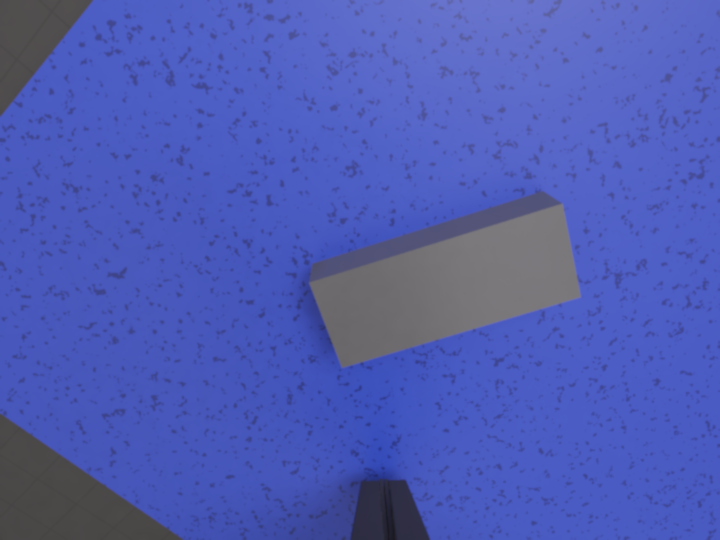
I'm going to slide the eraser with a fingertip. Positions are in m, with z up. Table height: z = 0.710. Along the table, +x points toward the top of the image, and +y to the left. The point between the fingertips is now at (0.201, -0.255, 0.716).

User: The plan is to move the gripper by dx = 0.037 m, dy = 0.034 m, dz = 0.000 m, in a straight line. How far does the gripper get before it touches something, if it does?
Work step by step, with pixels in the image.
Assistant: Path of the gripper's tip: (383, 500) to (250, 387)
Height above the table: 0.006 m to 0.006 m
Nothing is in the way.
Answer: All the way

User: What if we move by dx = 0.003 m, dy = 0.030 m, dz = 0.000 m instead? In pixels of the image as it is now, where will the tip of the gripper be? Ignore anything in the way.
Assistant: (274, 493)
